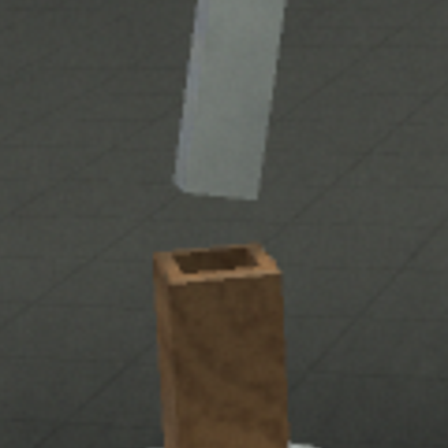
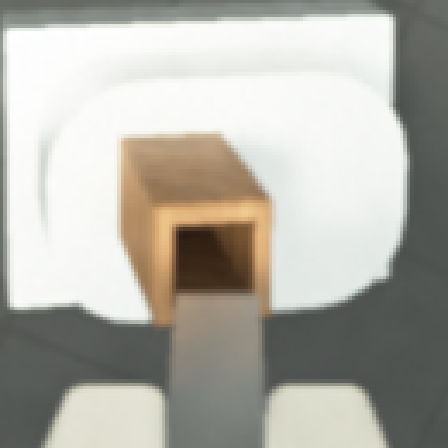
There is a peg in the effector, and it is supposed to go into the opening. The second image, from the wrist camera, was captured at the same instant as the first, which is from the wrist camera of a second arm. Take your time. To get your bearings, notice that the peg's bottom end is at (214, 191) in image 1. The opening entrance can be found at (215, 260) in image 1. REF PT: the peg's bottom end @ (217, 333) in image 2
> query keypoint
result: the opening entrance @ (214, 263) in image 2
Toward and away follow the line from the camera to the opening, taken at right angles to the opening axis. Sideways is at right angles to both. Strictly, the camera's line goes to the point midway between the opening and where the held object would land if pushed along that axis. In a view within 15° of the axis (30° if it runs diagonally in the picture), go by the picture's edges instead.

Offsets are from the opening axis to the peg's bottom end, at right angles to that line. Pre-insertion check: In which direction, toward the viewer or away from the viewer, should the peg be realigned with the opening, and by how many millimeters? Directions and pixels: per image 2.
Toward the viewer, 4 mm
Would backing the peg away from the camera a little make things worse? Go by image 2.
Yes
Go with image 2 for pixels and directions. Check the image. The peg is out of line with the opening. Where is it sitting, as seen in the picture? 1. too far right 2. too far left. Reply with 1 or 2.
2
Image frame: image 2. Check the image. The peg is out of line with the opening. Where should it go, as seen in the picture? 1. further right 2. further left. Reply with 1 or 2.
1
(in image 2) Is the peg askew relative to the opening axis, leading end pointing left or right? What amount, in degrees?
Right, 12°
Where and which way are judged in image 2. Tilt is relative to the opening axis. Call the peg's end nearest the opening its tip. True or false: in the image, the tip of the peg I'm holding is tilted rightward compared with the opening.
True
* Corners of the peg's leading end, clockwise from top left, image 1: (173, 181), (243, 189), (257, 200), (184, 192)
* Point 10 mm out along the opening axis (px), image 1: (210, 177)
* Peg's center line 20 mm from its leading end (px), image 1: (238, 20)
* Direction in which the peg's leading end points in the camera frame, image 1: [-0.12, 0.97, 0.22]
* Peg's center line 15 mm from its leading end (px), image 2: (216, 408)
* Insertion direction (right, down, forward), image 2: [-0.24, -0.10, 0.96]
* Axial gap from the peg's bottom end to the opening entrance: 7 mm
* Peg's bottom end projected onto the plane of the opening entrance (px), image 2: (204, 307)
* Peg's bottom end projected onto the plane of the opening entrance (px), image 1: (217, 249)
